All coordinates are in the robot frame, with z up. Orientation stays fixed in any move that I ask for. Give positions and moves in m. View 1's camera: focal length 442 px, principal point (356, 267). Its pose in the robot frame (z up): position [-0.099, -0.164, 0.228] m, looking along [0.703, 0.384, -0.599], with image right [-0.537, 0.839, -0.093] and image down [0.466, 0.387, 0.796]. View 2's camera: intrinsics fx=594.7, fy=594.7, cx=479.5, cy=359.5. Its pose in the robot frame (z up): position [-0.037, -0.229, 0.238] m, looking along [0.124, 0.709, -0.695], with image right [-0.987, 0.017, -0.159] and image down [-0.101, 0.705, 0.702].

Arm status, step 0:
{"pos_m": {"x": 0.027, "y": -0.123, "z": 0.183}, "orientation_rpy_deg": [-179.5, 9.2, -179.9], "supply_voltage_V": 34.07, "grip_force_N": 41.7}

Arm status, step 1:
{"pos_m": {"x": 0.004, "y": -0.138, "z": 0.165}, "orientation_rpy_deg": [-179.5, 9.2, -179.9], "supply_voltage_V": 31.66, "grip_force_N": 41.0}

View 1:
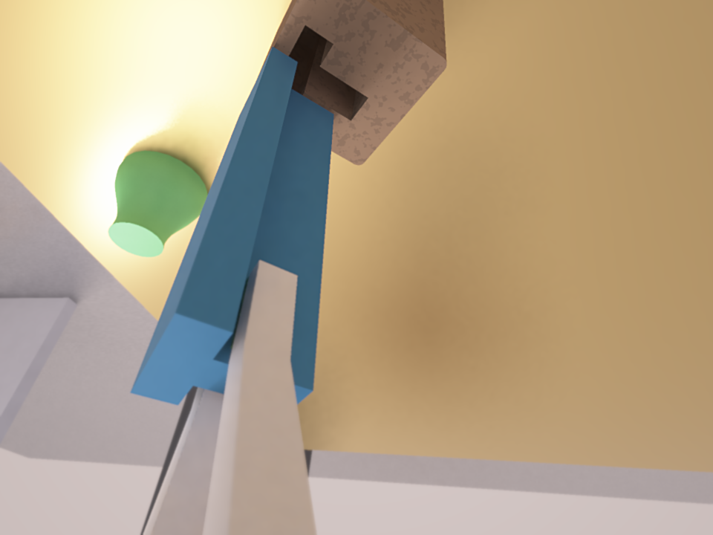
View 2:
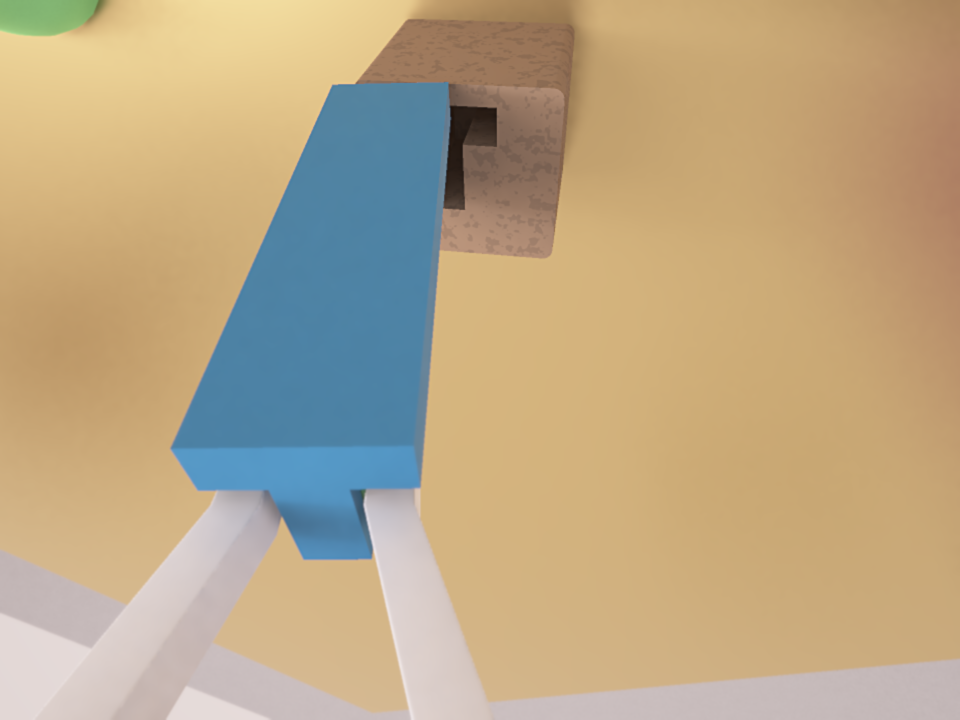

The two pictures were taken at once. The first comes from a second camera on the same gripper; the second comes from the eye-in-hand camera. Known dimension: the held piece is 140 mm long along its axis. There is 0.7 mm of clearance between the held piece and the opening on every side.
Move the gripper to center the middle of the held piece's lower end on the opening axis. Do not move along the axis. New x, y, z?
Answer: {"x": -0.010, "y": -0.130, "z": 0.165}
